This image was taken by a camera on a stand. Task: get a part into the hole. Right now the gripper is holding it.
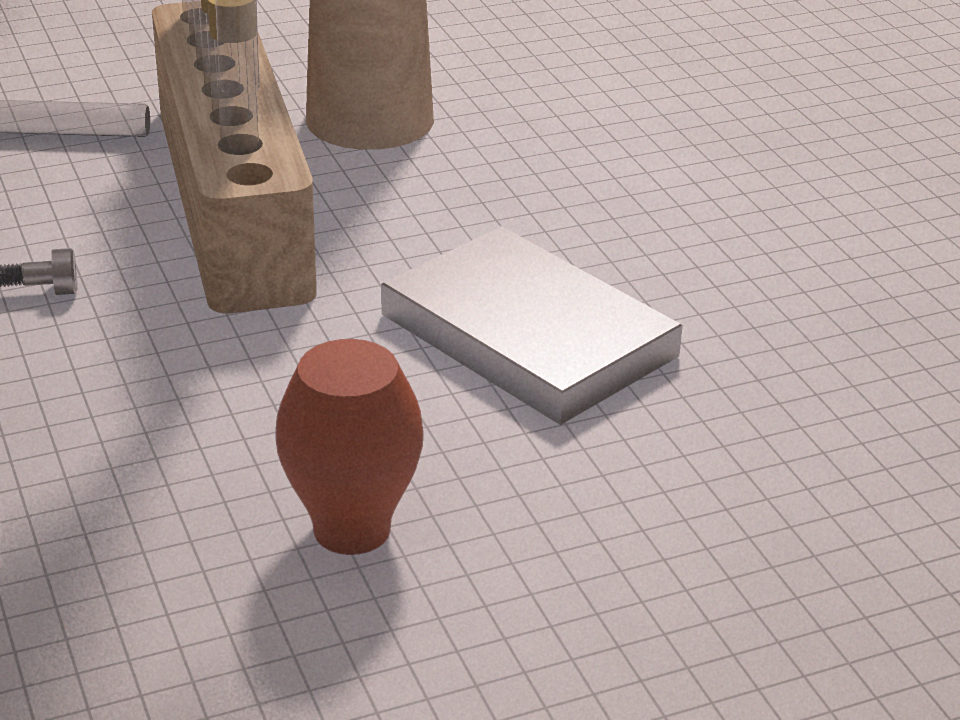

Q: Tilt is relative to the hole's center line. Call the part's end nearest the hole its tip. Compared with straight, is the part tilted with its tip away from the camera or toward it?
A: It's tilted with its tip toward the camera.
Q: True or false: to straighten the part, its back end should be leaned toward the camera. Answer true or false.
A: true
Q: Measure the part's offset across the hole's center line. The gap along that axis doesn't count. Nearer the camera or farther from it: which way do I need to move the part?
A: Nearer the camera.
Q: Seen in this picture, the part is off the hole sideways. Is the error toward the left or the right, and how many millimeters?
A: Toward the left, 1.6 mm
